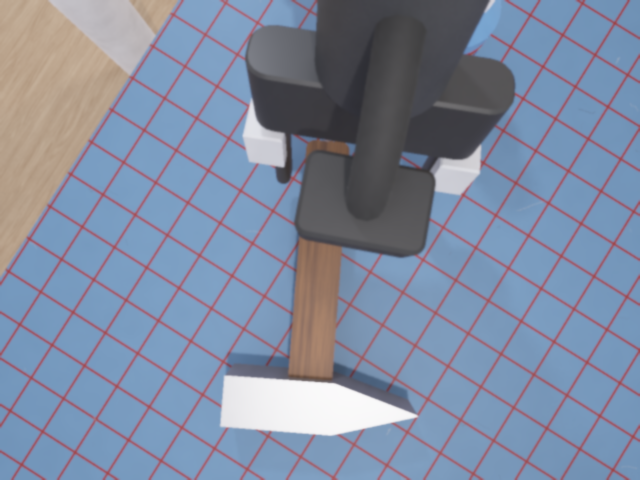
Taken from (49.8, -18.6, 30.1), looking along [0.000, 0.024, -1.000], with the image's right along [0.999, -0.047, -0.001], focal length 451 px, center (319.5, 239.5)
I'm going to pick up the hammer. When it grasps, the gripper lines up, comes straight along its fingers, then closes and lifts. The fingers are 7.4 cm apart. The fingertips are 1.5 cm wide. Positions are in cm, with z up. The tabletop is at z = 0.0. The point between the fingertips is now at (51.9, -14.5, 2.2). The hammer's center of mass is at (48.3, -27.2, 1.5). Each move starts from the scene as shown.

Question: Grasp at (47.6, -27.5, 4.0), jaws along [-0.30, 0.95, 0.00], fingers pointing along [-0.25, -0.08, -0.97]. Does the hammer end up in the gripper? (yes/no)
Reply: no

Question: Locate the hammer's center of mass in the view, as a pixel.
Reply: (303, 387)

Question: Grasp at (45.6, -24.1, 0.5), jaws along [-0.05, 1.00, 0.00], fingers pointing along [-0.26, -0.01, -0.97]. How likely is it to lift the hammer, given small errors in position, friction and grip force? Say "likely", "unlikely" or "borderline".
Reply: unlikely
